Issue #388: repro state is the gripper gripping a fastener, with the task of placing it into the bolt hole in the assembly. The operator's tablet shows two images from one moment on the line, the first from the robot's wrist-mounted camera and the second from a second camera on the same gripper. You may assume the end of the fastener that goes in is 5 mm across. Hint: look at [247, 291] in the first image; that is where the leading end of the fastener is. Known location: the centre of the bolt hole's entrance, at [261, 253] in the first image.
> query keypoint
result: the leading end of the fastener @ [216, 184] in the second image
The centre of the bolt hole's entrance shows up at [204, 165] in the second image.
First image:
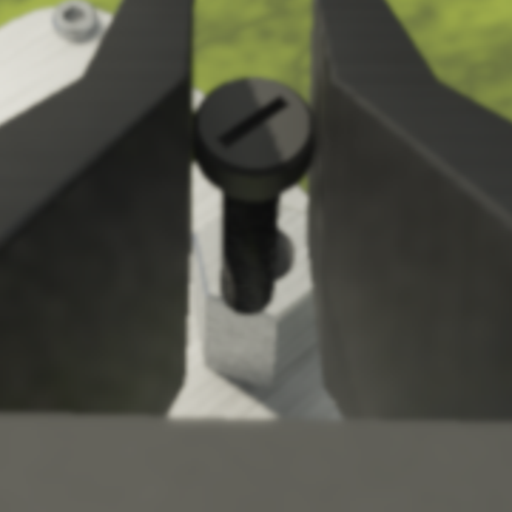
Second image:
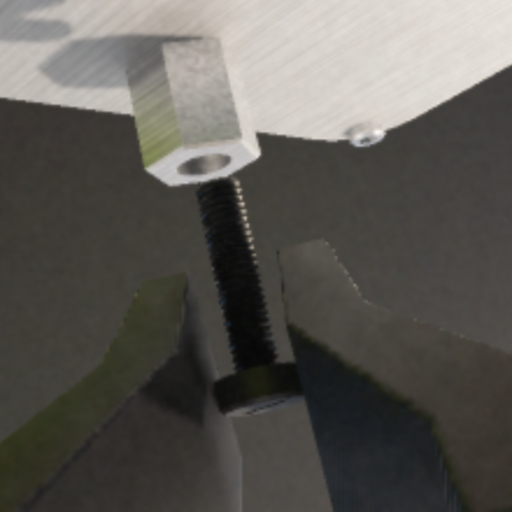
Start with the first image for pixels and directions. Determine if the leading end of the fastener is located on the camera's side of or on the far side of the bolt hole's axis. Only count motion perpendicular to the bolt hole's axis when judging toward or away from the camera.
camera's side
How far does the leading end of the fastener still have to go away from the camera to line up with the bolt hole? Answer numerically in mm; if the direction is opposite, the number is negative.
7.0
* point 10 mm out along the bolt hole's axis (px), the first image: [264, 191]
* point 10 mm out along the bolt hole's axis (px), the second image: [221, 247]
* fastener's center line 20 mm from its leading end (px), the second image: [256, 365]
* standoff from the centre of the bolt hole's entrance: 5.0 mm
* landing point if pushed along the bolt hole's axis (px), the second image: [207, 142]
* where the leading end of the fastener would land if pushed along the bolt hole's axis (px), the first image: [245, 321]
